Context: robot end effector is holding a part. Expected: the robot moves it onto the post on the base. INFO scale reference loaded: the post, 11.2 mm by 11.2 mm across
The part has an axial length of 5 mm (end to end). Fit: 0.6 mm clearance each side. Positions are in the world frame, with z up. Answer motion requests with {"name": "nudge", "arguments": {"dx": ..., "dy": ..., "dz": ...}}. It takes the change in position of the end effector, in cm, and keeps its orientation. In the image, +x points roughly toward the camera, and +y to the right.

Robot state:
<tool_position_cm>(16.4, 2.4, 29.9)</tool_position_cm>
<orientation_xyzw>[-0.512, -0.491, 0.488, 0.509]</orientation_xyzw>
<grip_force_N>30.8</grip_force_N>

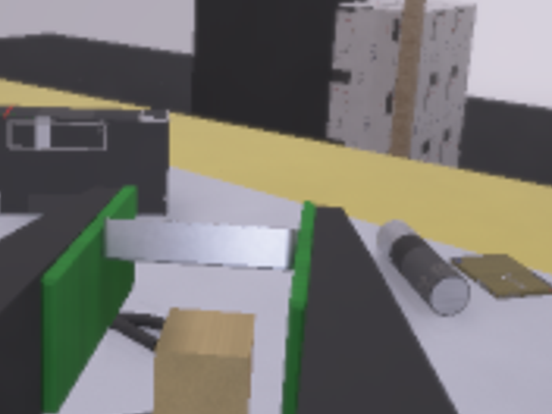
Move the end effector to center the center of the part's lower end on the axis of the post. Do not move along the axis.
{"name": "nudge", "arguments": {"dx": 0.2, "dy": 0.0, "dz": 0.0}}
